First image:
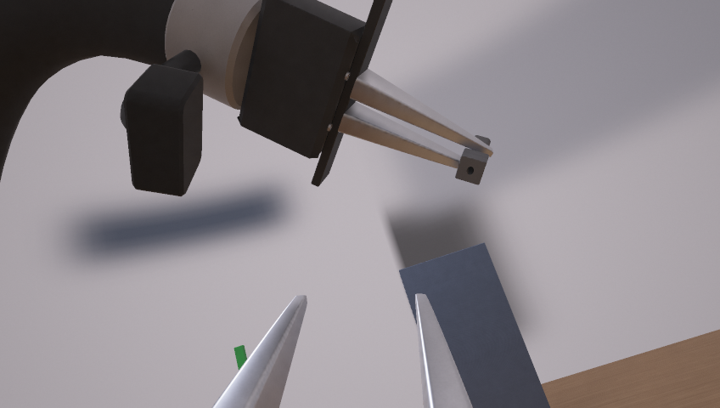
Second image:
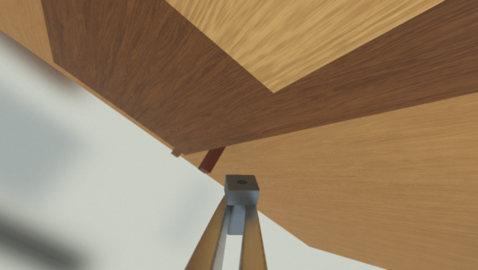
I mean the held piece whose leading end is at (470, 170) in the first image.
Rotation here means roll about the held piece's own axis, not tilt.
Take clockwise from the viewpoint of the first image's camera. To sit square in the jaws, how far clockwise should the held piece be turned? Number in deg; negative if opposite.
12
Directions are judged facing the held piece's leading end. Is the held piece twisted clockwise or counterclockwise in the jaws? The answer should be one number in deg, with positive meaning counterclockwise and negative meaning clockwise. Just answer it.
12
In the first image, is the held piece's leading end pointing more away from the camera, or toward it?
toward
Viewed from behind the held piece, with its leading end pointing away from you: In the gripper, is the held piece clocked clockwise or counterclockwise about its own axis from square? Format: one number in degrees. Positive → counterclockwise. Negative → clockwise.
-12
